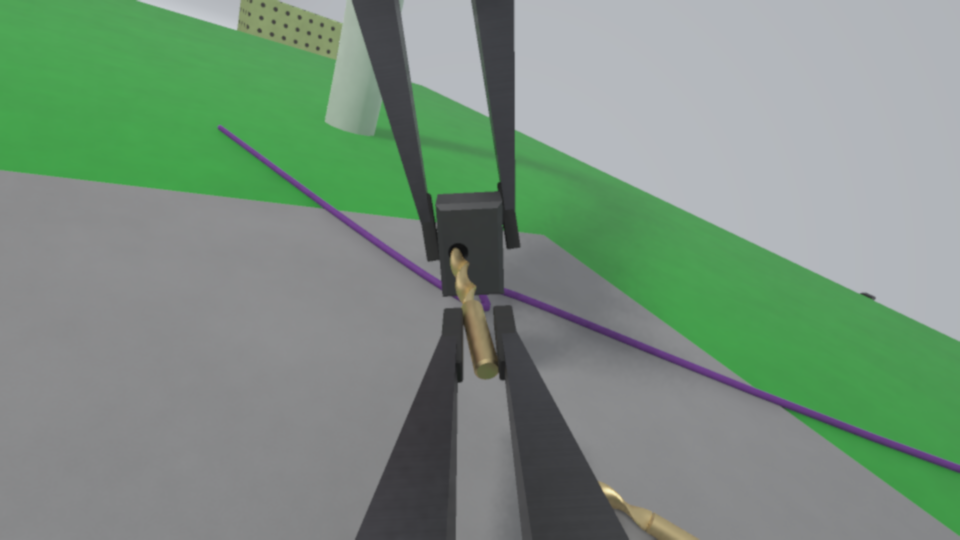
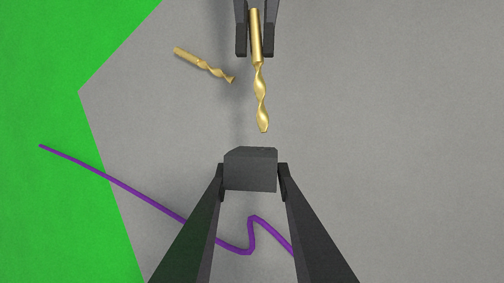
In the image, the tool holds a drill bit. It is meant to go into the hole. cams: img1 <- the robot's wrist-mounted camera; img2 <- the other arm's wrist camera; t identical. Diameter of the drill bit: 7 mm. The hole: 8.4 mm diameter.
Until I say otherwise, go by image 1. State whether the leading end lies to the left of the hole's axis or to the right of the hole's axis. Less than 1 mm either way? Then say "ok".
ok
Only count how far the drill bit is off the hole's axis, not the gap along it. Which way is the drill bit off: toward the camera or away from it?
Toward the camera, 2.3 mm.
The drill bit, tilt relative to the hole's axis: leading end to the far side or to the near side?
near side
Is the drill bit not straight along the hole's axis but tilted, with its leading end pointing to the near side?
yes
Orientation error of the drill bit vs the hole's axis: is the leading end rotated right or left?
left
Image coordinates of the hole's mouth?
[458, 252]
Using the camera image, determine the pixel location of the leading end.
[457, 255]
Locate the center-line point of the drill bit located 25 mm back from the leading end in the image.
[466, 288]
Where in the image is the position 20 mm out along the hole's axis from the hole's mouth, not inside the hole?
[457, 271]
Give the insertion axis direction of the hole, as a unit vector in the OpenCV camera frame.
[-0.02, -0.39, 0.92]
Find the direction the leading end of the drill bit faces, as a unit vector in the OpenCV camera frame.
[-0.15, -0.47, 0.87]
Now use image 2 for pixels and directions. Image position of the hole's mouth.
[263, 149]
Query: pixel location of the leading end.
[263, 132]
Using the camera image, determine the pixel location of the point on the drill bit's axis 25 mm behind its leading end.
[259, 87]
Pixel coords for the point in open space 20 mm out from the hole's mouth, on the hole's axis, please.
[264, 113]
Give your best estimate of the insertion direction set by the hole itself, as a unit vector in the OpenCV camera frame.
[-0.03, 1.00, 0.07]
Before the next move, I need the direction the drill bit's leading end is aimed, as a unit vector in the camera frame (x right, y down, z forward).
[0.08, 1.00, -0.04]
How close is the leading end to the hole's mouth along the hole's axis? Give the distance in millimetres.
9.6 mm
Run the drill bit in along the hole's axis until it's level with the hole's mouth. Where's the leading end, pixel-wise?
[263, 149]
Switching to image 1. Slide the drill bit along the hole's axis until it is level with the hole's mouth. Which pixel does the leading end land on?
[458, 247]
